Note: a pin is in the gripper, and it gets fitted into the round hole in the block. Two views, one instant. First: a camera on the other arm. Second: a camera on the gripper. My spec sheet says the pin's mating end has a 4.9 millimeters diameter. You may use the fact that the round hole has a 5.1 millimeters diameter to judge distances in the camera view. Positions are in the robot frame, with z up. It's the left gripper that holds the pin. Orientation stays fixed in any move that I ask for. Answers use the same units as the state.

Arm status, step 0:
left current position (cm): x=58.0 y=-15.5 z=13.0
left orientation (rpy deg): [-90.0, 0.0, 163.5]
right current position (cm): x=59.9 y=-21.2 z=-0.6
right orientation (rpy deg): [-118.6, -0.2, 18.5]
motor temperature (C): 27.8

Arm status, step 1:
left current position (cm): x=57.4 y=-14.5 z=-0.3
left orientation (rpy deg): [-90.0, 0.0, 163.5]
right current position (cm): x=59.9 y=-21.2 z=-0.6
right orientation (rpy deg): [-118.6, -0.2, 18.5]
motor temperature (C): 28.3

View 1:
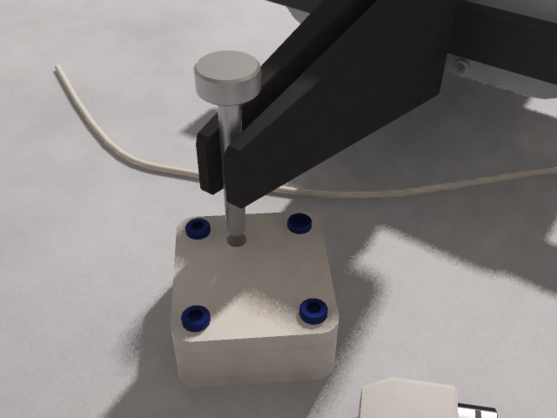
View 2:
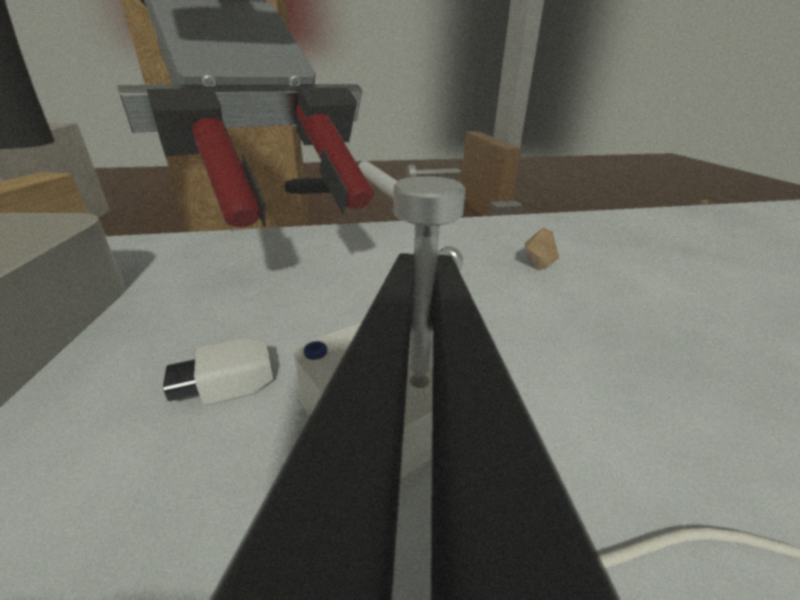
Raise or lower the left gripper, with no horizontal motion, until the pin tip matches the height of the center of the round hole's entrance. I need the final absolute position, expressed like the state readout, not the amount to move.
x=57.4 y=-14.5 z=-0.4
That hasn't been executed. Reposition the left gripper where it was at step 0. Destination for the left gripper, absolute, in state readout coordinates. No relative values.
x=58.0 y=-15.5 z=13.0
